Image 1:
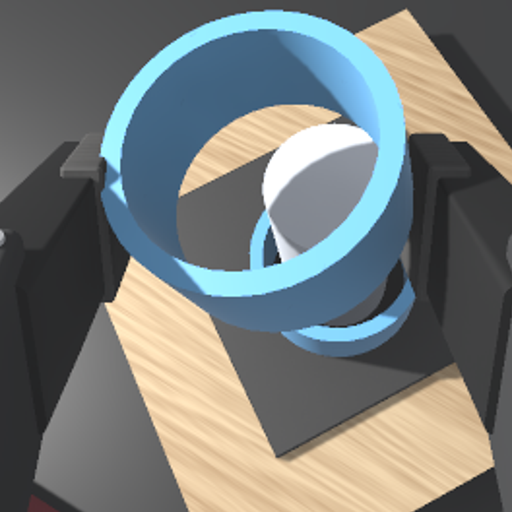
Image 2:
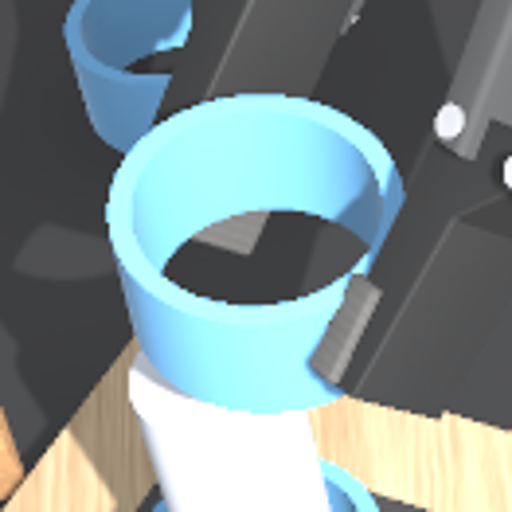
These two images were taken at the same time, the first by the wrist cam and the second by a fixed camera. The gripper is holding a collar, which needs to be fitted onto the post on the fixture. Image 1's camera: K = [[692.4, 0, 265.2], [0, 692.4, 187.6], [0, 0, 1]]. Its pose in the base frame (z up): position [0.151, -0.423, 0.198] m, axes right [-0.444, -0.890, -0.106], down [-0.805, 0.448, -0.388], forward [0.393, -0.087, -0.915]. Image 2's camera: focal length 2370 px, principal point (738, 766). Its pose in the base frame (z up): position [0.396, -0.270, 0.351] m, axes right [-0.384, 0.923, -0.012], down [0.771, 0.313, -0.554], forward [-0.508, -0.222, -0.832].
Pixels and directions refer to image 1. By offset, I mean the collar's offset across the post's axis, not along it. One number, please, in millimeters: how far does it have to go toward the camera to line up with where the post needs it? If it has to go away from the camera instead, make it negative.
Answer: -8.3 mm
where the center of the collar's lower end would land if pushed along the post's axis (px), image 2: (290, 374)
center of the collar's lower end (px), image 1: (280, 201)
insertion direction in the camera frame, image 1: [0.11, 0.39, 0.92]
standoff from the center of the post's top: 15.8 mm
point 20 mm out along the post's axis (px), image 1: (330, 135)
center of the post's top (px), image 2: (211, 374)
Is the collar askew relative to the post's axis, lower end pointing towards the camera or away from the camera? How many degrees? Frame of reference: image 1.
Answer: 1° towards
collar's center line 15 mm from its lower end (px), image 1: (256, 161)
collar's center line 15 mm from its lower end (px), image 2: (261, 234)
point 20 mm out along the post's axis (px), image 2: (184, 280)
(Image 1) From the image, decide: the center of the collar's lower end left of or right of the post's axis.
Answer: left
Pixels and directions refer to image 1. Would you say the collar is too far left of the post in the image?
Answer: Yes
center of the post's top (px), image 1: (332, 185)
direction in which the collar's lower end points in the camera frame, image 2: [-0.07, 0.46, 0.89]
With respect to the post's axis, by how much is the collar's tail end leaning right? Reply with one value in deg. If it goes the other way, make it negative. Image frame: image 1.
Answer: -8
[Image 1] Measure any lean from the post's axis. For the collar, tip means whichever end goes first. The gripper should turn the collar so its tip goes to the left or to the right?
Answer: So the tip goes to the left.
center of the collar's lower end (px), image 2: (272, 301)
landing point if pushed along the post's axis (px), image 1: (288, 234)
